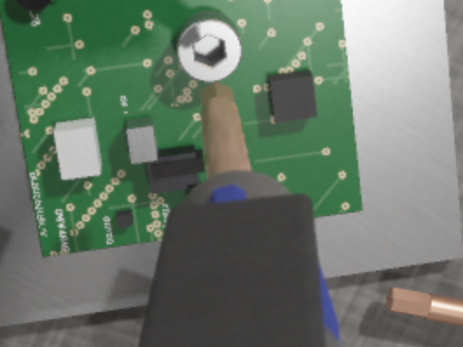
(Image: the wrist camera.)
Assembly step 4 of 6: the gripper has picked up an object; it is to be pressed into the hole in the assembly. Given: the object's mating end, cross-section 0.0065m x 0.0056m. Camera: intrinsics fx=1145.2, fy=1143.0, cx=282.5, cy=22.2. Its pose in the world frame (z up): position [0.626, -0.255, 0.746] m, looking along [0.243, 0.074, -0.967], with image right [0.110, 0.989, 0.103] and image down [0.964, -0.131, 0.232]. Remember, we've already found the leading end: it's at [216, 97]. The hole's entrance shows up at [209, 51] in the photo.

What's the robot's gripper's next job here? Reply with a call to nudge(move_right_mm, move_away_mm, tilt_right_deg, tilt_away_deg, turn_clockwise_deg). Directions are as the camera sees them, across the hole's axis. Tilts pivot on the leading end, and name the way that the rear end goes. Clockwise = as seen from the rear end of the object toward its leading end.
nudge(0.1, 0.0, 0, 0, 0)

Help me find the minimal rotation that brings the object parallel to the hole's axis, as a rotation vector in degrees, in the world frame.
[0, 0, 0]

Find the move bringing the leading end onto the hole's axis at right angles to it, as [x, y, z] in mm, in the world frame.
[0.0, 0.1, 0.0]

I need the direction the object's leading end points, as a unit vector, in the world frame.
[0.00, 0.00, -1.00]
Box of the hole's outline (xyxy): [194, 36, 225, 67]
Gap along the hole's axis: 31.7 mm
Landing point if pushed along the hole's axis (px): [209, 51]
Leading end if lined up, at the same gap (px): [217, 97]
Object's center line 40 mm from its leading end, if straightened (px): [229, 180]
